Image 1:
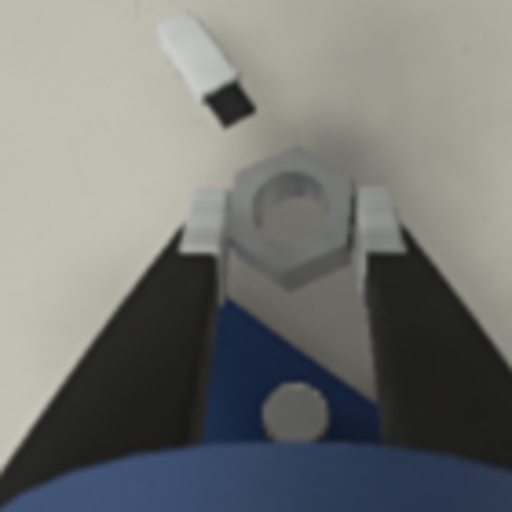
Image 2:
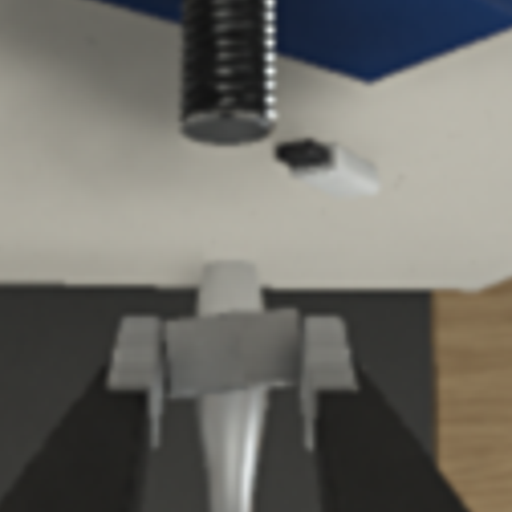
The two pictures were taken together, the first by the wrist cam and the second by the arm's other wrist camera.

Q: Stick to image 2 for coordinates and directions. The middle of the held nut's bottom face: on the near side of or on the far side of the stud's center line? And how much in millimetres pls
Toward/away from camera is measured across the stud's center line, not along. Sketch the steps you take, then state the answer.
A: Leading end at (226, 320), stud at (226, 132)
Gap along the axis ≈ 26.6 mm
Pushed straight on, it lands at (226, 190)
Its miss has a component of 56.8 px to the far side
Scale that way ≈ 1.53 px/mm
Offset = 56.8 / 1.53 = 37.1 mm
So: Far side, 37.1 mm
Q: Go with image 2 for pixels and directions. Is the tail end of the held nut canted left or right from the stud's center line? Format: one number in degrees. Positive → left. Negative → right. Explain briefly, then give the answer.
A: Leading end at (226, 320)
10 mm back along its center line: (232, 371)
If it were straight, that would be at (226, 371)
The difference has a component of 5.8 px right
At about 5.11 px/mm, that's 5.8 / 5.11 = 1.1 mm
Its tail end leans asin(1.1 / 10) = 6° that way, so its leading end points left
So: -6
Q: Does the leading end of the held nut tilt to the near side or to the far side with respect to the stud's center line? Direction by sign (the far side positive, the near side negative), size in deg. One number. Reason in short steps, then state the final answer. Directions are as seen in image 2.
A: If it were straight, the held nut would be seen about 84° from end-on
It's seen about 84° from end-on
Its tail end leans 84 - 84 = 0°
So: 0
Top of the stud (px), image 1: (295, 414)
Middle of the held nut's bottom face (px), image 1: (297, 230)
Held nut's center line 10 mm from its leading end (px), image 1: (292, 213)
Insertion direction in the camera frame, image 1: [0.00, 0.51, 0.86]
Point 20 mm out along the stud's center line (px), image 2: (226, 253)
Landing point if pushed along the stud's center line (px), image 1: (296, 269)
